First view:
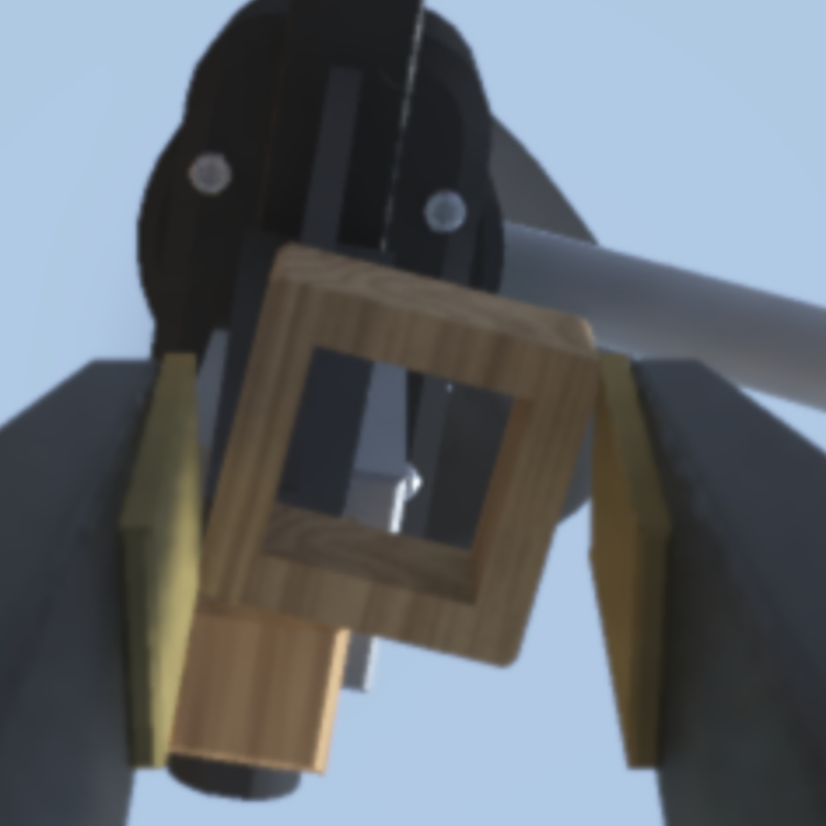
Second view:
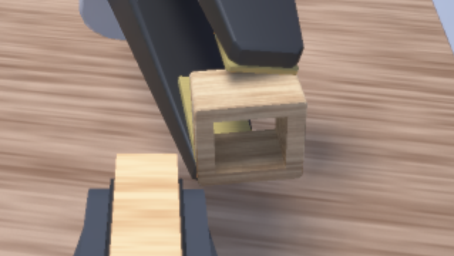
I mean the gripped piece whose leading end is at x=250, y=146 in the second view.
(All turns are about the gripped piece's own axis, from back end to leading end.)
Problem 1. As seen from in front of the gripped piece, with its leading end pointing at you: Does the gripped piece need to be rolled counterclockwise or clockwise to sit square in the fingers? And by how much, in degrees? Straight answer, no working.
Clockwise, 15°
